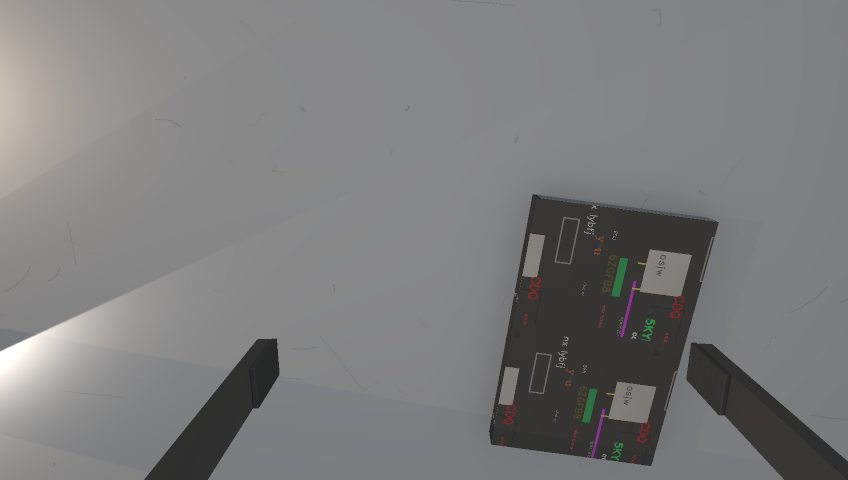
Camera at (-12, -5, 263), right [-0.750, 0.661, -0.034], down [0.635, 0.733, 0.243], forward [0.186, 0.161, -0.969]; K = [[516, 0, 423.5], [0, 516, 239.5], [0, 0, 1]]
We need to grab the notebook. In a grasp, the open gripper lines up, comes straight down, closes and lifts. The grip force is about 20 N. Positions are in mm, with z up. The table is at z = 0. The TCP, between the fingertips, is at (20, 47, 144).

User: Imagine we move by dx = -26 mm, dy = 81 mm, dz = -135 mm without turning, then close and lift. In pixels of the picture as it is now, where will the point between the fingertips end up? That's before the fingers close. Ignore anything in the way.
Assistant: (599, 315)

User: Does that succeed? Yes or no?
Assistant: Yes
